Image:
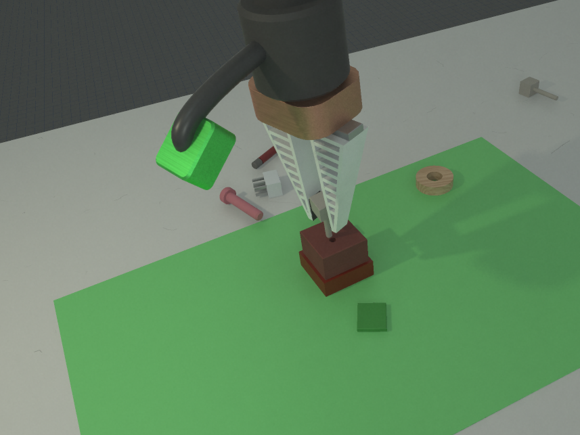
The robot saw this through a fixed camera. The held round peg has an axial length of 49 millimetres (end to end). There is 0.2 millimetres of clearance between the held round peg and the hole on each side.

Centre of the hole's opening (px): [332, 239]
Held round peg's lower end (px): [329, 235]
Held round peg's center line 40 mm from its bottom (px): [324, 206]
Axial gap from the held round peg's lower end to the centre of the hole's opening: 3 mm
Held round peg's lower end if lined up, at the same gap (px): [332, 236]
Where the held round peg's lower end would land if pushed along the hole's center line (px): [329, 238]
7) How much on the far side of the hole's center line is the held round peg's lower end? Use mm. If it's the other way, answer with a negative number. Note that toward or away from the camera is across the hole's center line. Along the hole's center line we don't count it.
3
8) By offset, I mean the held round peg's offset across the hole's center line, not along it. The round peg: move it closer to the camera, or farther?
Closer
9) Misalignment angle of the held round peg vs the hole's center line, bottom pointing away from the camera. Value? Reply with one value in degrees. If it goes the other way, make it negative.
12
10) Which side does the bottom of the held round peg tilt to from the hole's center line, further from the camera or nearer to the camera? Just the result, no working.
Further
